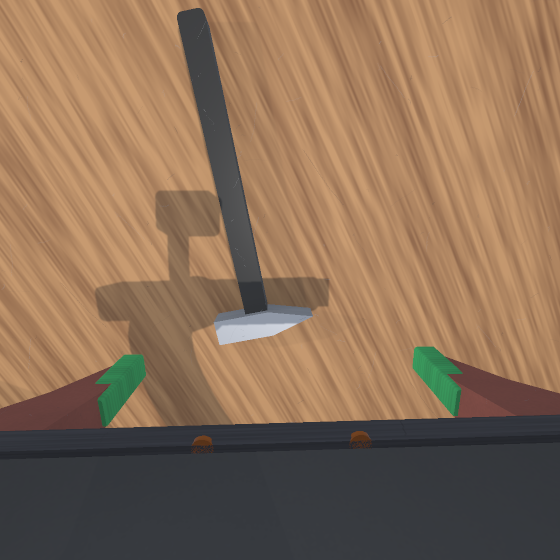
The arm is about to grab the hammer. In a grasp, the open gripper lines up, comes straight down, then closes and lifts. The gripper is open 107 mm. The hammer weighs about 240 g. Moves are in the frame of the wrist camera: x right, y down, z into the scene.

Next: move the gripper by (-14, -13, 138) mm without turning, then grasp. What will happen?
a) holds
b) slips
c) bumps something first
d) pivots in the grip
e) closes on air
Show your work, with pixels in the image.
Open fingertips: (200, 304) and (324, 301)
Their height above the table: 3 mm
Way in: clear.
The fingers overlap it by 18 mm from their tips.
Width at the pads: 18 mm
Once gripped, the pads press on it head-on.
Weight: about 240 g
Center of mass: (252, 302), 10 mm horizontally from the middle of where it's gripped
The pads can hold that.
Answer: a
